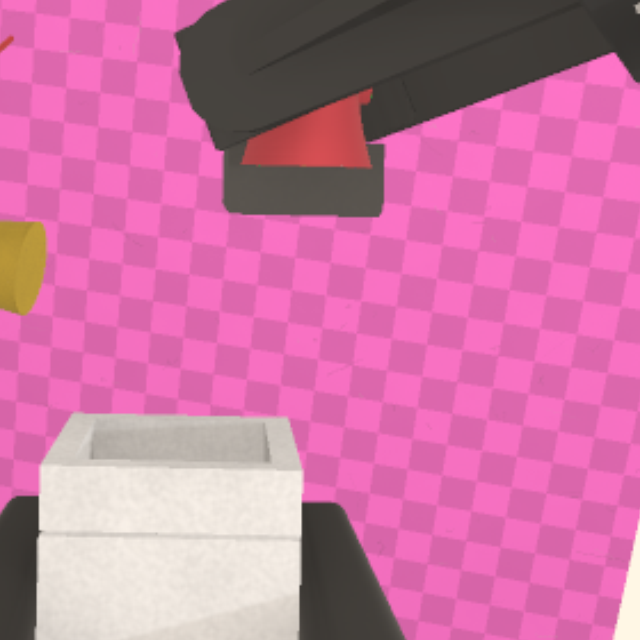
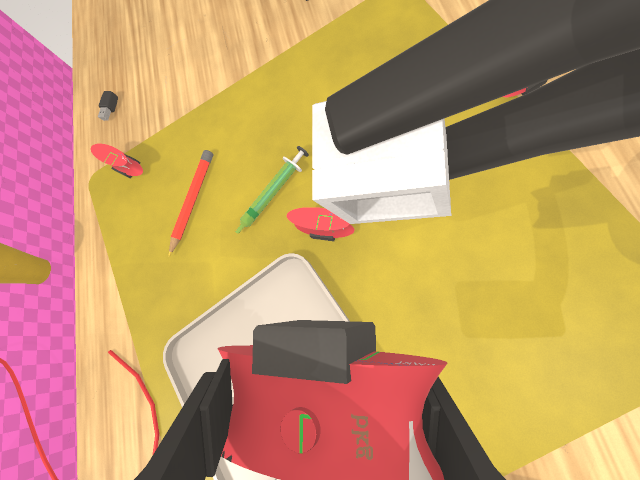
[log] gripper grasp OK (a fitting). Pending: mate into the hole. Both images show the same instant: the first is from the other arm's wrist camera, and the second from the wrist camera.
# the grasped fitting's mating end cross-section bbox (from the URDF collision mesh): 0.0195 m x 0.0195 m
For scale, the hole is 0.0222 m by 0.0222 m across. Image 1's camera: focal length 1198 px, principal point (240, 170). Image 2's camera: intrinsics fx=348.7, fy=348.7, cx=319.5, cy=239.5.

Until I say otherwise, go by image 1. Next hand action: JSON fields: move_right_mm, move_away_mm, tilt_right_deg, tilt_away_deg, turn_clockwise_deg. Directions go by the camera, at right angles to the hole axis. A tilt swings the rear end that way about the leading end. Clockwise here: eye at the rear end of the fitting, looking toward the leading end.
{"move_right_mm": -14.6, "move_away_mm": -12.9, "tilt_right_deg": 0, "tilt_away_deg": 0, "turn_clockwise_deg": 2}
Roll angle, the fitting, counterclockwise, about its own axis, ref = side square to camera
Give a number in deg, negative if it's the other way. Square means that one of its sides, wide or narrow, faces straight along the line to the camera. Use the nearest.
+5
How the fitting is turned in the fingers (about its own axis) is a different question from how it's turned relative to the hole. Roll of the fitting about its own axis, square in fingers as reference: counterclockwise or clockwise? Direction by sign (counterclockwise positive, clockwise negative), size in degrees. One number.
+24
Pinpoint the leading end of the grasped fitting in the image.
(297, 213)
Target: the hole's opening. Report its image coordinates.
(176, 439)
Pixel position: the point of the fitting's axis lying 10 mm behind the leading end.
(299, 137)
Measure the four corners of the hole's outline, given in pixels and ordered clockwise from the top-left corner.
(94, 418), (264, 422), (271, 463), (73, 458)
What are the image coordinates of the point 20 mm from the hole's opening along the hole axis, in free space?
(180, 274)
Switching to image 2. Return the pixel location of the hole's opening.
(388, 208)
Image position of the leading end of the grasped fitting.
(318, 323)
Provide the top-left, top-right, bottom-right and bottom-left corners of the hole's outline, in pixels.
(330, 202), (430, 191), (437, 214), (357, 221)
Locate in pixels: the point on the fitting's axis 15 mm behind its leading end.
(318, 398)
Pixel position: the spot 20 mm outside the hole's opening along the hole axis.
(390, 289)
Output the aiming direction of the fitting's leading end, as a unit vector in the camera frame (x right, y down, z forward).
[0.00, -0.99, 0.16]
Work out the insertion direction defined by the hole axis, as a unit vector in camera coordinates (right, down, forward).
[0.00, -0.99, 0.16]
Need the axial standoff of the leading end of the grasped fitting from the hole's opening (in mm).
27.4 mm
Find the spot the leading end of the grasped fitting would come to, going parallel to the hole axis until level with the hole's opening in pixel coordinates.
(318, 198)
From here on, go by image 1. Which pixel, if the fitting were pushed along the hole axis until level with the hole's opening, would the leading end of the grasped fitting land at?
(292, 420)
